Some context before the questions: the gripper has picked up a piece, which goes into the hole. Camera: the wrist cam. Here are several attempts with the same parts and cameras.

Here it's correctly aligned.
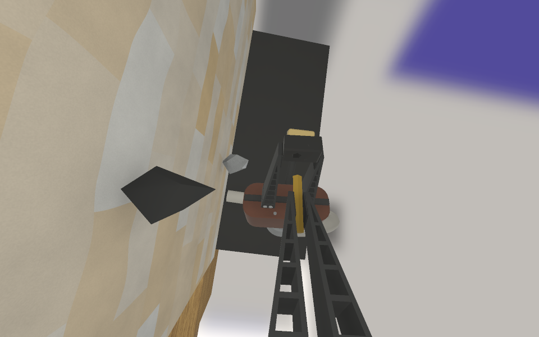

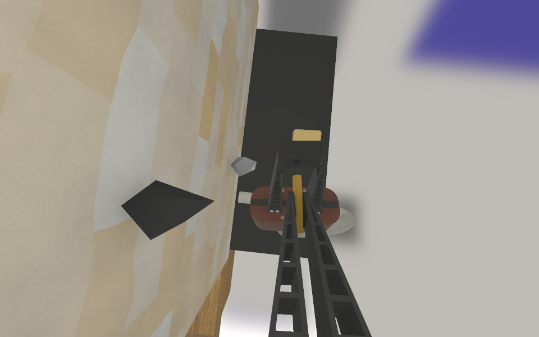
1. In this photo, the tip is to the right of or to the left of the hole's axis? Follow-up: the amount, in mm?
Left, 0.1 mm
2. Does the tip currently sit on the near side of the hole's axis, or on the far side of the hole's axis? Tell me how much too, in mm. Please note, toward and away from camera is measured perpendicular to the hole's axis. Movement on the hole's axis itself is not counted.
Far side, 2.3 mm
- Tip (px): (297, 176)
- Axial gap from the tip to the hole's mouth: 12.1 mm

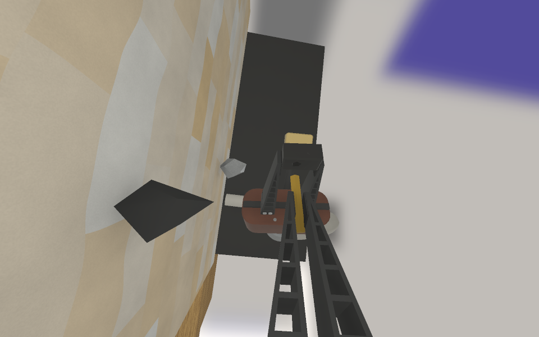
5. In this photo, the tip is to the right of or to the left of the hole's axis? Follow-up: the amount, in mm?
Left, 2.0 mm
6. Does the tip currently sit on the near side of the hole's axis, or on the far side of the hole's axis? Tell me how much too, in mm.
Near side, 0.4 mm
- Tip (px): (294, 176)
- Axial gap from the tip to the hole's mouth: 12.0 mm

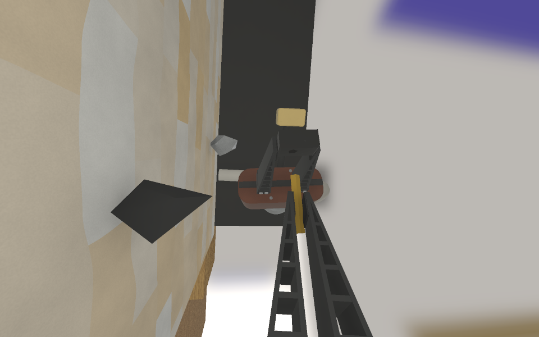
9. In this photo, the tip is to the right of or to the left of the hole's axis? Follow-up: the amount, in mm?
Left, 0.1 mm
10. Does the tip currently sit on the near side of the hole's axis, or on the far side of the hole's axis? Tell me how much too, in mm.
Far side, 0.3 mm
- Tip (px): (294, 175)
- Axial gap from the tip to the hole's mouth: 21.1 mm

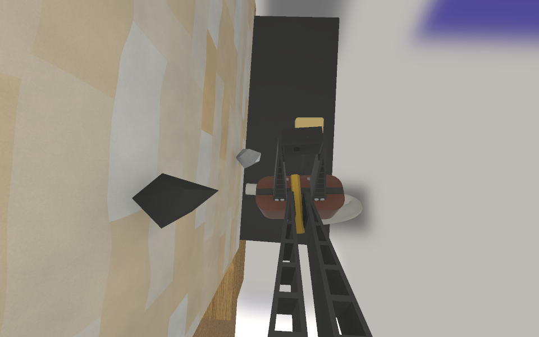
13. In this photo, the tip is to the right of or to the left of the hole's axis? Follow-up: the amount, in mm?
Left, 2.6 mm
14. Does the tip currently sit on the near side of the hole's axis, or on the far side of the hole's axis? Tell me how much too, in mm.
Far side, 1.5 mm
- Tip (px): (294, 175)
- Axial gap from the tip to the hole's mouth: 23.6 mm
